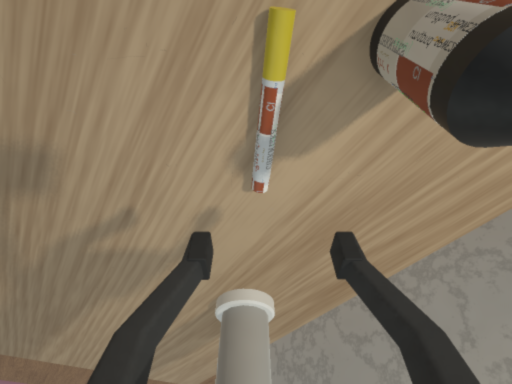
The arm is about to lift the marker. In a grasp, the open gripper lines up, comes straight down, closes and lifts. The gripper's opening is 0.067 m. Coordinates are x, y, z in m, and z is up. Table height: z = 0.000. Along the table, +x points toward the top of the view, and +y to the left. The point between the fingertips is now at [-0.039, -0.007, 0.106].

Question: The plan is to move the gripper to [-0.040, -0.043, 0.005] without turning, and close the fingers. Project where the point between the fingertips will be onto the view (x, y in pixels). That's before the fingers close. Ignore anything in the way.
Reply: [307, 148]

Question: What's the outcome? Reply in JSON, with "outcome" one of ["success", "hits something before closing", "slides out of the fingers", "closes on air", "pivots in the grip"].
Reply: {"outcome": "hits something before closing"}

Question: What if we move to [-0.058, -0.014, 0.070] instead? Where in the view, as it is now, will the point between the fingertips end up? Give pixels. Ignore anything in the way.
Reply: [278, 218]

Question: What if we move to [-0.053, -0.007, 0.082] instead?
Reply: [269, 226]

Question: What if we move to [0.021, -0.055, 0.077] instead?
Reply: [369, 118]

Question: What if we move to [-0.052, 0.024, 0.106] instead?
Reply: [219, 256]

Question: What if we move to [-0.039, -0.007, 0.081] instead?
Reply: [269, 210]

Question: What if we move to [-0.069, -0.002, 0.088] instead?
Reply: [261, 248]

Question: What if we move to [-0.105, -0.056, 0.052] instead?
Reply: [321, 240]
